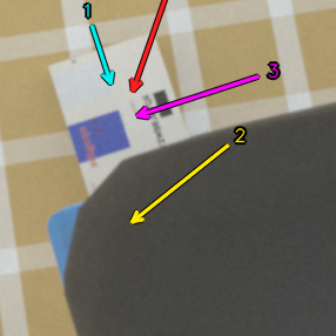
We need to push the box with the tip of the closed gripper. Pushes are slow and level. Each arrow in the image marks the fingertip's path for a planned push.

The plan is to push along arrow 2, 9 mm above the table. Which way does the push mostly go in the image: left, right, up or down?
left

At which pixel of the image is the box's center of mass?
(123, 121)

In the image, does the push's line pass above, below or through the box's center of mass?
Below it

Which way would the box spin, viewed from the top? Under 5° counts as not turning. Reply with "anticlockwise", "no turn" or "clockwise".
clockwise
